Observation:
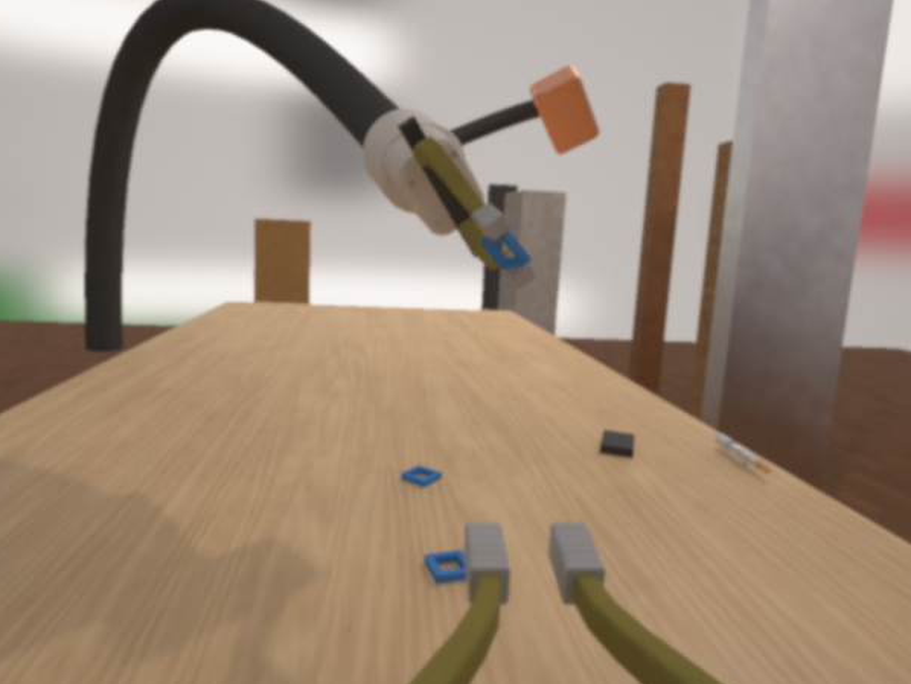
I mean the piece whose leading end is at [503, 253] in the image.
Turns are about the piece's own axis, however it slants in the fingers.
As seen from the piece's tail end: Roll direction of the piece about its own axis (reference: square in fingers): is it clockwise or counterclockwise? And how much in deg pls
16° clockwise
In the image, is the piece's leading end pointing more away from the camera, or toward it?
Toward
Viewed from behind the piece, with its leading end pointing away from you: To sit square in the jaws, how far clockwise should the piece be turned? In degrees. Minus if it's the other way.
-16
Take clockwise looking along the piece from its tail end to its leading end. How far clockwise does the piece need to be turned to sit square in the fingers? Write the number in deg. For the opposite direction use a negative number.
-16
